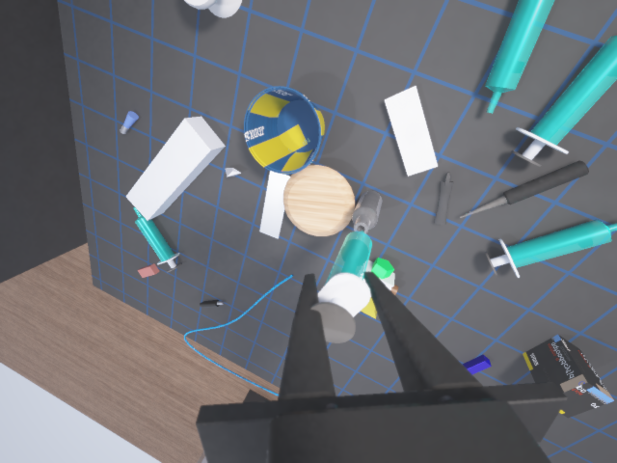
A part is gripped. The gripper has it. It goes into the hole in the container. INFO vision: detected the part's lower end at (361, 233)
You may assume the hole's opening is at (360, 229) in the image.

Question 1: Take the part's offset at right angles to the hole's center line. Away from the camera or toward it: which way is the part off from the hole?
toward
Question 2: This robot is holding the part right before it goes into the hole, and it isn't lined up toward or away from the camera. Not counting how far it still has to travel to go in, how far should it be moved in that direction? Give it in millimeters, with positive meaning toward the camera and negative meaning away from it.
-2.6 mm
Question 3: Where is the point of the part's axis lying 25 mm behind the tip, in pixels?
(356, 248)
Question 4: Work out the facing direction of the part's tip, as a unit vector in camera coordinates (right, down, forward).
[0.31, -0.42, 0.85]
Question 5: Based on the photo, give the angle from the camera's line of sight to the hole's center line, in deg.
26
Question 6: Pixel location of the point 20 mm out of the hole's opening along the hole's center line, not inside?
(356, 240)
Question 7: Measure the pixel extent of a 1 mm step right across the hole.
1.3
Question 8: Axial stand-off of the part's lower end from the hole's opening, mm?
11.8 mm
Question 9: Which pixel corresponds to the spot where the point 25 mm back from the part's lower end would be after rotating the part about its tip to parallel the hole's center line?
(356, 248)
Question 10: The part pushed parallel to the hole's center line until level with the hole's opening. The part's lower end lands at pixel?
(363, 227)
